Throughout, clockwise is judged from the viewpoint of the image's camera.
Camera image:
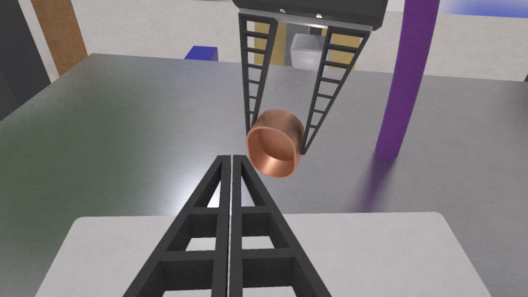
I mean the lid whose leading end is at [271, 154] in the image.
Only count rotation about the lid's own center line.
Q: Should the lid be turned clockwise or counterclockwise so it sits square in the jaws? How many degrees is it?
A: clockwise, 5.3°
